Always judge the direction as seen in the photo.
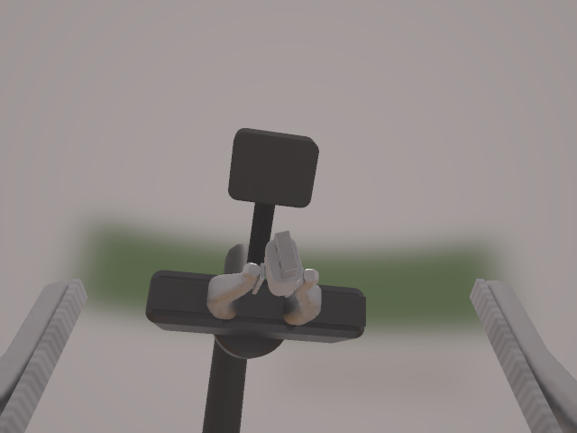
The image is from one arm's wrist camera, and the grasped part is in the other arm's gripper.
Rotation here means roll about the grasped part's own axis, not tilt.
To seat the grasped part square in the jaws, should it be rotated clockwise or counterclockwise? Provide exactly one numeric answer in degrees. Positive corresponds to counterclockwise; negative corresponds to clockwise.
-17.3
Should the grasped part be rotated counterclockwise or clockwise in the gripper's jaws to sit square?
clockwise
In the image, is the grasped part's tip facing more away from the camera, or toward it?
toward
